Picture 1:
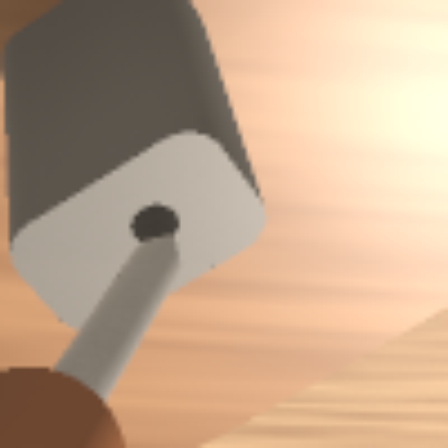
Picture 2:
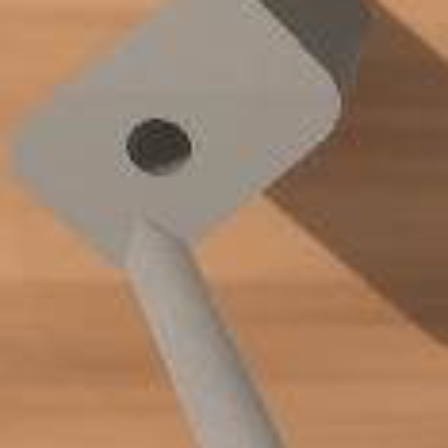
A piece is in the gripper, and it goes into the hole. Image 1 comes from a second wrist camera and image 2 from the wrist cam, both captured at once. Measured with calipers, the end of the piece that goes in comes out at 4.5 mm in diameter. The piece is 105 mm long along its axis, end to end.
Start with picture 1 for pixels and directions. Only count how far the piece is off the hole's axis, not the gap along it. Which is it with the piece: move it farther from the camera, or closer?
Move it farther from the camera, 3.5 mm.
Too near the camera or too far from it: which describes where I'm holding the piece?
Too near the camera.
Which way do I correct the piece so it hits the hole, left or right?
left
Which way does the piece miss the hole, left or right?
right
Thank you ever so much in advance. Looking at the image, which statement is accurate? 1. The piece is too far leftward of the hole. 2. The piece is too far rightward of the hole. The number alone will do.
2
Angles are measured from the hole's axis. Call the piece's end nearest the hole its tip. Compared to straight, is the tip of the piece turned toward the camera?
No
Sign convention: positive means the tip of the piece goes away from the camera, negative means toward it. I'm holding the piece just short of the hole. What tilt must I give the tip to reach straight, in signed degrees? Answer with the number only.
-19
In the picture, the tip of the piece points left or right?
right
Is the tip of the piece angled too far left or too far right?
Too far right
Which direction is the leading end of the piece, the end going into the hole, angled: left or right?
right
